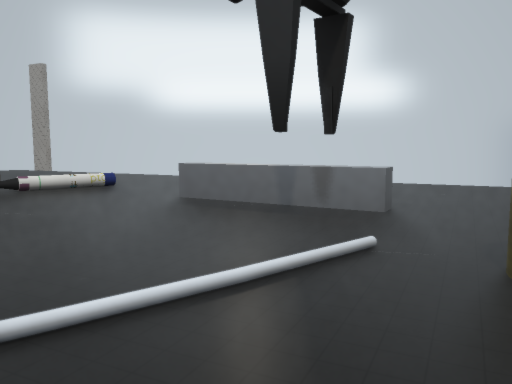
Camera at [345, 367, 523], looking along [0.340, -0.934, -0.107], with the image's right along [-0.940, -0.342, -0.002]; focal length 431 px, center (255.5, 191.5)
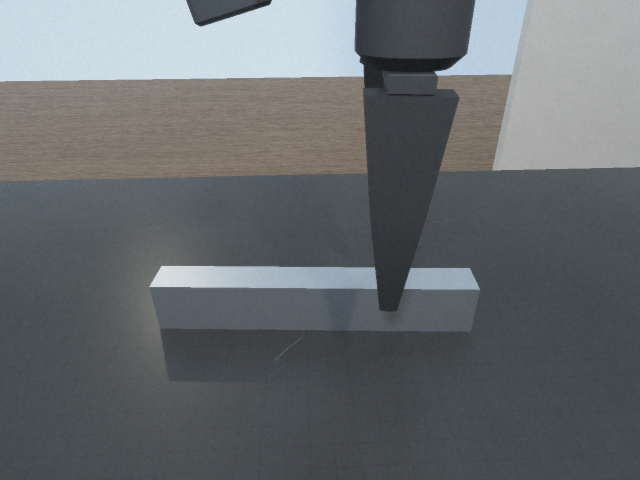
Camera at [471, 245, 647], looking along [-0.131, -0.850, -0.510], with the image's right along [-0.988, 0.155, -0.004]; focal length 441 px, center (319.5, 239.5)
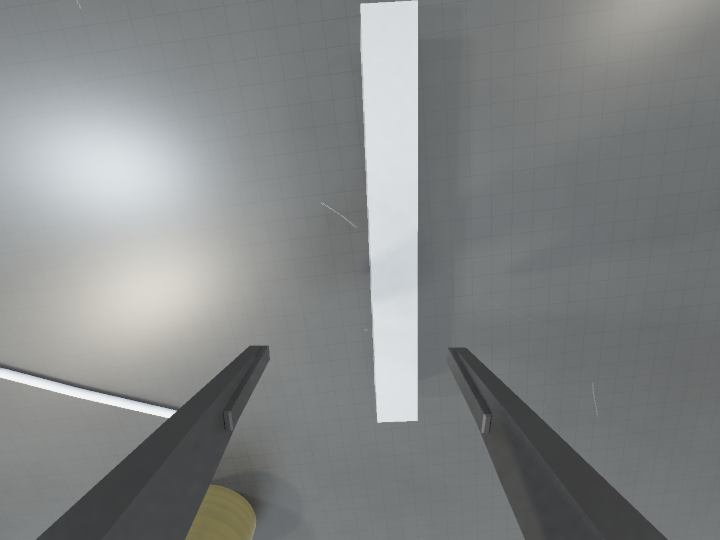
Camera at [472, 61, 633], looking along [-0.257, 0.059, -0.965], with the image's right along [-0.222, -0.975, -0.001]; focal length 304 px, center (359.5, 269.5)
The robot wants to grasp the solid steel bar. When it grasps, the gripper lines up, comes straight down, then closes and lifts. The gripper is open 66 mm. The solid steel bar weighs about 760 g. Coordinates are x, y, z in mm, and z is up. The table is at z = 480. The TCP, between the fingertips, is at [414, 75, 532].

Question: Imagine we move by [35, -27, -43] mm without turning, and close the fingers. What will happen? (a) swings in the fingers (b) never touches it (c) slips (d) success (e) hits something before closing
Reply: d
